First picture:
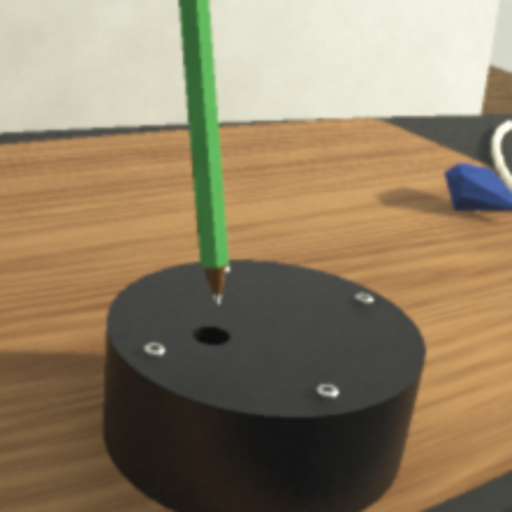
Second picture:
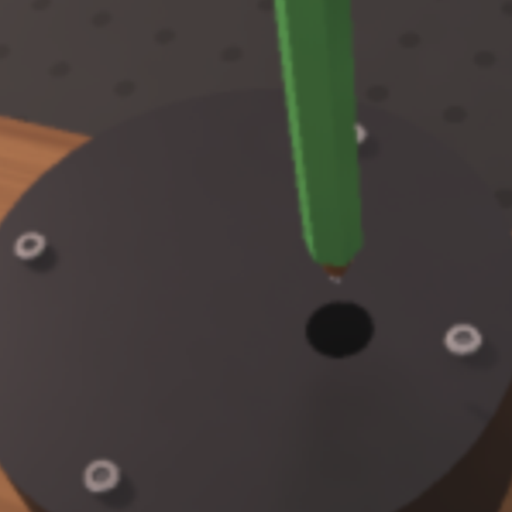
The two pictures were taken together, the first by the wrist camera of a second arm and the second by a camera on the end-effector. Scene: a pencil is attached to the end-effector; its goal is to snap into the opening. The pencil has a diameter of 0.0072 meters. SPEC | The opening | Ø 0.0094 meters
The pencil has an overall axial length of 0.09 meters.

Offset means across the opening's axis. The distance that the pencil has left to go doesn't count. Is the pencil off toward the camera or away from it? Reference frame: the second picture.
away
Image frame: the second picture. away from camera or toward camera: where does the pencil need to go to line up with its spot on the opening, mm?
toward camera, 1.3 mm
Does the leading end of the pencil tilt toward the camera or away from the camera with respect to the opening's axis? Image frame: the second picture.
Away
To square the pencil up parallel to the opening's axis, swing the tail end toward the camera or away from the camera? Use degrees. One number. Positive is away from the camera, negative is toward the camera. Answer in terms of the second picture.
10
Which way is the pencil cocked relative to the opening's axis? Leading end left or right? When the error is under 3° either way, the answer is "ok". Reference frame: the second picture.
ok
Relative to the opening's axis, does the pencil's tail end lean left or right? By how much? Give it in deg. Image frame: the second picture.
Right, 2°
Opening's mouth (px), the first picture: (211,335)
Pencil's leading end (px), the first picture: (217,304)
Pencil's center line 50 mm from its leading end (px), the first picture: (201,96)
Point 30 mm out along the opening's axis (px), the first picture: (222,222)
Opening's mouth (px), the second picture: (339,329)
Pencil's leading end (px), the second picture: (337,280)
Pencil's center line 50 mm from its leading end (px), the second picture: (316,56)
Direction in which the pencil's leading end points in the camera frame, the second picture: [-0.05, 0.53, 0.85]
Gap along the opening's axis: 9.4 mm
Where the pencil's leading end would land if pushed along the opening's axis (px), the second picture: (343,320)
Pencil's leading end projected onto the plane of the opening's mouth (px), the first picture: (214,338)
